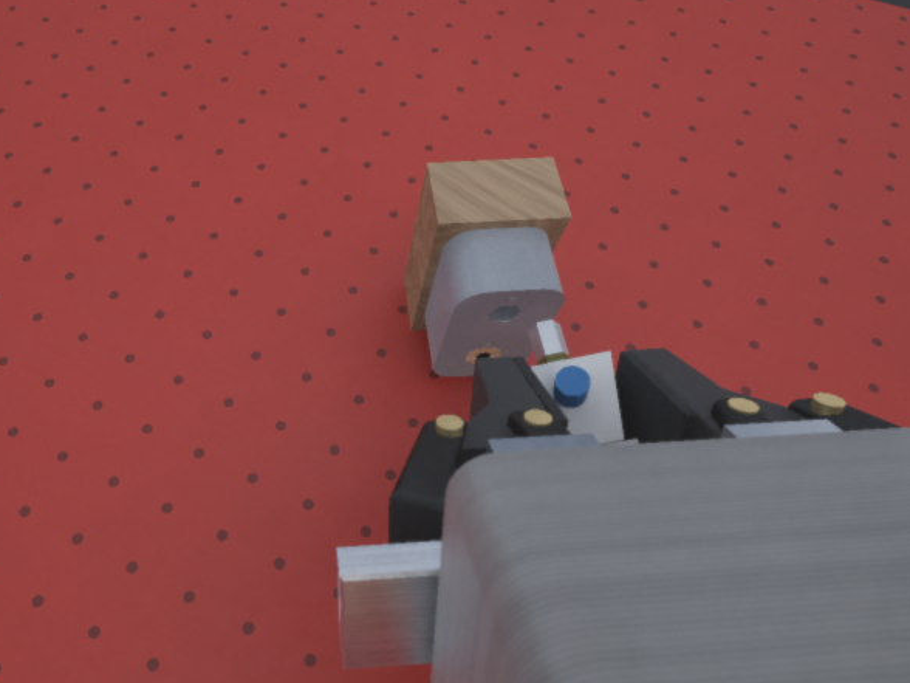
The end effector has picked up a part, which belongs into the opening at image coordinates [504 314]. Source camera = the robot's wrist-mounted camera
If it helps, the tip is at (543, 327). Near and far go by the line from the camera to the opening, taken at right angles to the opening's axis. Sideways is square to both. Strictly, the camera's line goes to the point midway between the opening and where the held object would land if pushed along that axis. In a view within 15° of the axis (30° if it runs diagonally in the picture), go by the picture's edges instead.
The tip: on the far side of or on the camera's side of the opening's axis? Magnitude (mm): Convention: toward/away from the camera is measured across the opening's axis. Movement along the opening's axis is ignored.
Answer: 8.1 mm to the camera's side
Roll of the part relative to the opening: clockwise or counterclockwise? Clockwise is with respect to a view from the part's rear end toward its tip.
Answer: counterclockwise
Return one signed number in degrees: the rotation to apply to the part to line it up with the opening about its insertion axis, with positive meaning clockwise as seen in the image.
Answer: 16
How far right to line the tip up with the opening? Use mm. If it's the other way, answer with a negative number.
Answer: -8.2
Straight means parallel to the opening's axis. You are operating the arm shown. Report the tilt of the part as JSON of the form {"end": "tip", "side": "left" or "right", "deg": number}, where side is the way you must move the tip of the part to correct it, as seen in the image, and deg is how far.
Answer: {"end": "tip", "side": "right", "deg": 2}
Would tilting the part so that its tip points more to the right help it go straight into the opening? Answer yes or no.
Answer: yes
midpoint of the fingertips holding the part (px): (563, 394)
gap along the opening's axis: 10.2 mm
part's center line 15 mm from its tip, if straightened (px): (558, 385)
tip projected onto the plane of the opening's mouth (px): (534, 290)
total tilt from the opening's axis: 2°
